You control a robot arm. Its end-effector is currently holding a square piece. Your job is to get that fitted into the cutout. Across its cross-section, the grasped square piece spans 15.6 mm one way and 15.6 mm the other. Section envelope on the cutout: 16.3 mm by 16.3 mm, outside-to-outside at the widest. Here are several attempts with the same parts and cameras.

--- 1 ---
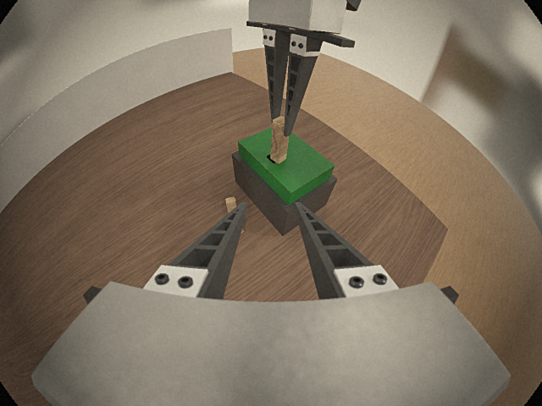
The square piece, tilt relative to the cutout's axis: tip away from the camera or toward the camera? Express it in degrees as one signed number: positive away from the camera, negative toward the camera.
0
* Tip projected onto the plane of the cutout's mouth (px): (278, 159)

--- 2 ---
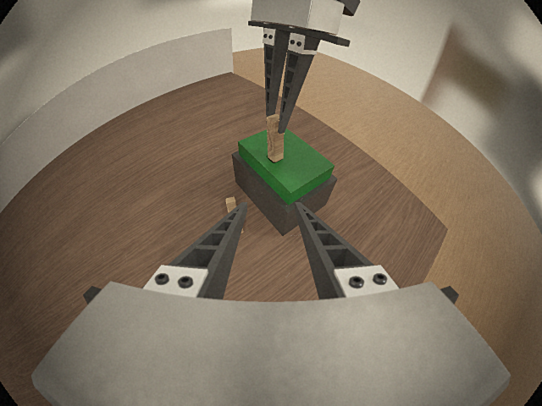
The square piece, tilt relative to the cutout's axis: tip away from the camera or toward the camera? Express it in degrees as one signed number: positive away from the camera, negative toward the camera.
-5
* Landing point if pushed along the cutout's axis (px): (275, 158)

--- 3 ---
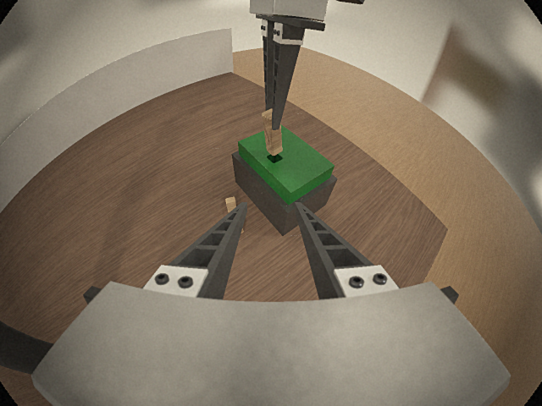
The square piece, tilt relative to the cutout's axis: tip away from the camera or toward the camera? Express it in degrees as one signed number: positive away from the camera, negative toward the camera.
6
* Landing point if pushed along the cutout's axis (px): (274, 156)

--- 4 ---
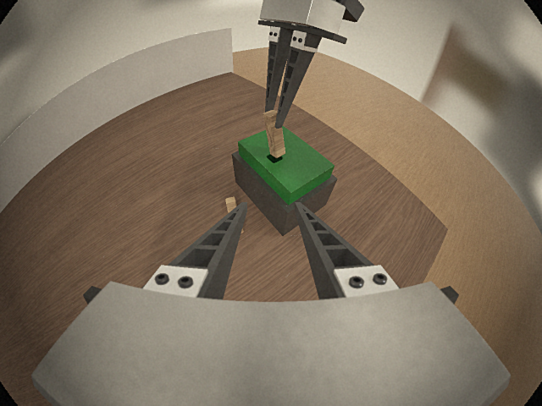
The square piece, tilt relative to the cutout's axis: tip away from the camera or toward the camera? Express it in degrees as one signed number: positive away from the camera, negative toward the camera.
-8
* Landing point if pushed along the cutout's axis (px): (277, 155)

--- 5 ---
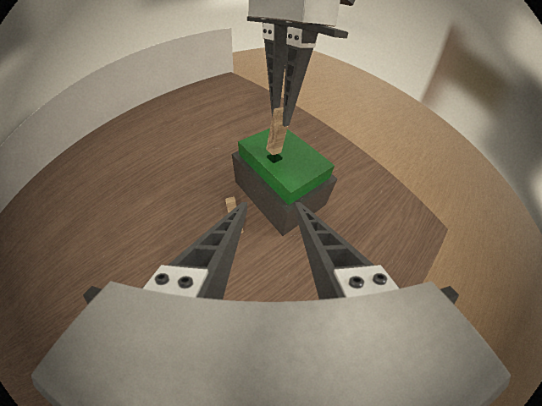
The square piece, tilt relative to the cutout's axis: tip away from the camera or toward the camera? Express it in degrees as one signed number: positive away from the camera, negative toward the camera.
-6
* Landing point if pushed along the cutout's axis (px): (273, 154)

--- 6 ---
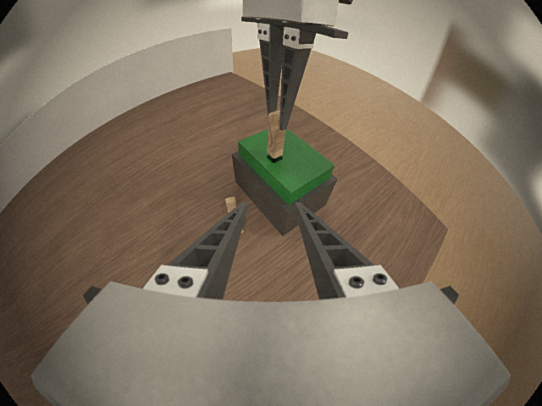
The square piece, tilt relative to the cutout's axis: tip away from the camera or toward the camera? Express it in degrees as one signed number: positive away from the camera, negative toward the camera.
0
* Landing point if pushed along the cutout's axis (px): (274, 157)

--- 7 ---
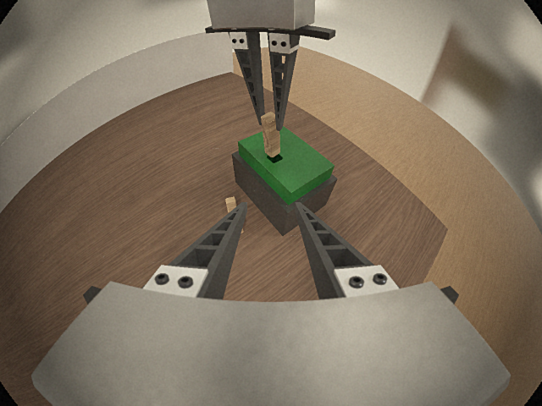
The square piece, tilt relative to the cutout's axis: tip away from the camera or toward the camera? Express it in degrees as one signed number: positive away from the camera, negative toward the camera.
6
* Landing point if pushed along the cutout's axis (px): (272, 154)

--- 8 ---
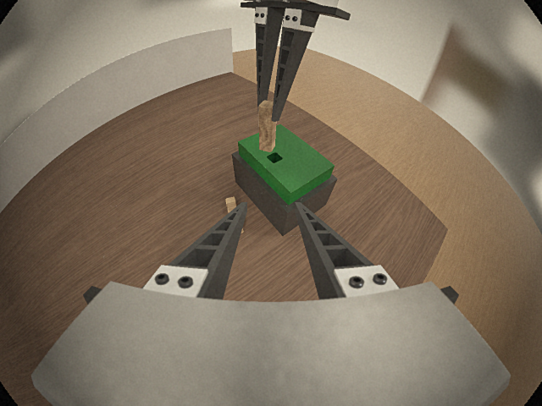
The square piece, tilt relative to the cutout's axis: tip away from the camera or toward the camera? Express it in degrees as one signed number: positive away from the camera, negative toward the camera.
-1
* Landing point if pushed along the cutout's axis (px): (266, 161)
